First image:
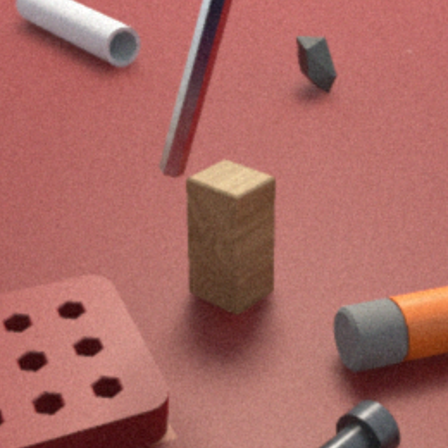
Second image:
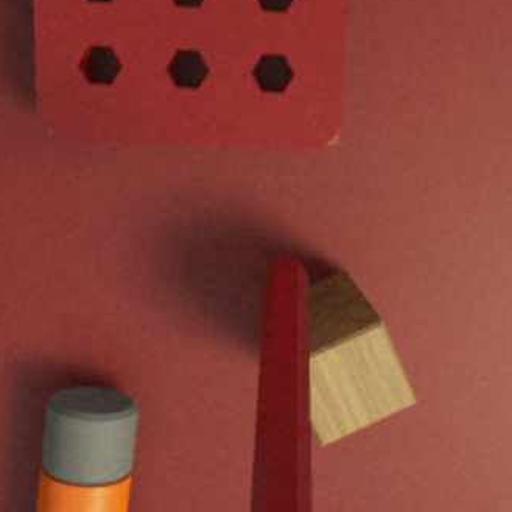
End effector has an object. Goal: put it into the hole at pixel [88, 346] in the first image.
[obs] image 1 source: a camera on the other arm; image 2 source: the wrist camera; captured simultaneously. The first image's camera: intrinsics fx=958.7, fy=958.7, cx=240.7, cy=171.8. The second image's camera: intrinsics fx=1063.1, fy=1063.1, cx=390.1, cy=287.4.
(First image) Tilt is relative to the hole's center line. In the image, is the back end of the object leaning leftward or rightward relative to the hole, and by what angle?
Rightward, 13°

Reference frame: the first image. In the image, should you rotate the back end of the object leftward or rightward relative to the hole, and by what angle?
Leftward, 13°

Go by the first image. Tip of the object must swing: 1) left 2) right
2

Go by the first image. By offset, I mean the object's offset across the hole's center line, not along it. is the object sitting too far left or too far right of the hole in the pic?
too far right

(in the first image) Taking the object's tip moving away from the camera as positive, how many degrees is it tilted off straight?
-4°

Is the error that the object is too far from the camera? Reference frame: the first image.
Yes

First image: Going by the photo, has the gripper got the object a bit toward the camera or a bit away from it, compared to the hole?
A bit away from the camera, 24.3 mm.
